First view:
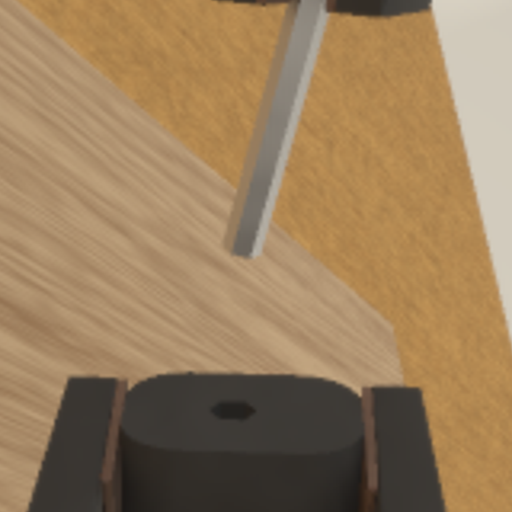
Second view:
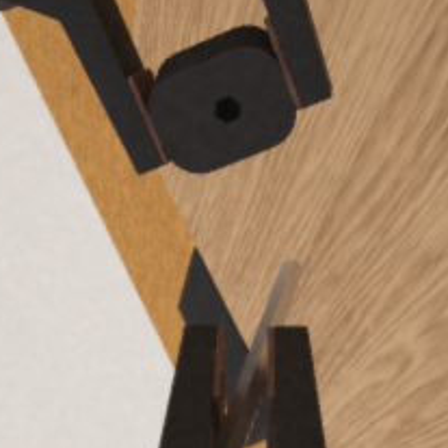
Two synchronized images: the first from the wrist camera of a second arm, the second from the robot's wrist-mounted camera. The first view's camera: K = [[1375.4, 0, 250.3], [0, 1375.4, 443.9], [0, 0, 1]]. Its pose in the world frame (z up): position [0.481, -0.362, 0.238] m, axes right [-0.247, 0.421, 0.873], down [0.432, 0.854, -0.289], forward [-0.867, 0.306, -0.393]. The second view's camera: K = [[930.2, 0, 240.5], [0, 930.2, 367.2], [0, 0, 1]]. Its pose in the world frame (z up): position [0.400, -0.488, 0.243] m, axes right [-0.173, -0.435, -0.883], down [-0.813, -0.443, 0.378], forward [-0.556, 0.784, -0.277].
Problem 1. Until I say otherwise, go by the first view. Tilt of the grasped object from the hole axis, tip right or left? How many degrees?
left, 14°
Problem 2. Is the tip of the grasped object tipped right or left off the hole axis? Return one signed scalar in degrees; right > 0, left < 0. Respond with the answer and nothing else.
-14
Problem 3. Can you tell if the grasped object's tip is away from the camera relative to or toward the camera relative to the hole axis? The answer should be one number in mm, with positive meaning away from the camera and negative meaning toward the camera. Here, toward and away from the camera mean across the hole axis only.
34.9
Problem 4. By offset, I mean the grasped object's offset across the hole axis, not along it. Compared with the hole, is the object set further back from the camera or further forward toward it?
Further back
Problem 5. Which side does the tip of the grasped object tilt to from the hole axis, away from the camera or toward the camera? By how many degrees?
away, 1°
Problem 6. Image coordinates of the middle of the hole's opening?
(232, 410)
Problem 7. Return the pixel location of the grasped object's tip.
(240, 252)
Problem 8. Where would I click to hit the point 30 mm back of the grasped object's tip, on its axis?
(299, 38)
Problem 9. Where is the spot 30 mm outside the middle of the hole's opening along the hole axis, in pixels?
(238, 161)
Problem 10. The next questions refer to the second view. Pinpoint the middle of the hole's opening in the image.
(227, 110)
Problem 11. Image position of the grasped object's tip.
(292, 269)
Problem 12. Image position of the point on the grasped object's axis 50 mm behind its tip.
(237, 425)
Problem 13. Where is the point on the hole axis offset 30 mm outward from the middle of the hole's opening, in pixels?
(222, 168)
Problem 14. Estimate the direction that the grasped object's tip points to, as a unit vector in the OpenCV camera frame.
[0.23, -0.62, 0.75]
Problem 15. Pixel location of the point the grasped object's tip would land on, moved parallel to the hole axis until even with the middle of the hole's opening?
(291, 252)
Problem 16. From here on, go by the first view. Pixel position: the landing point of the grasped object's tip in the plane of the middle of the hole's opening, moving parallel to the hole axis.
(239, 304)
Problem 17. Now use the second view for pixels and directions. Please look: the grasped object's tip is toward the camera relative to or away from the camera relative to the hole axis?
away
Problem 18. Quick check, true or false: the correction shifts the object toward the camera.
True
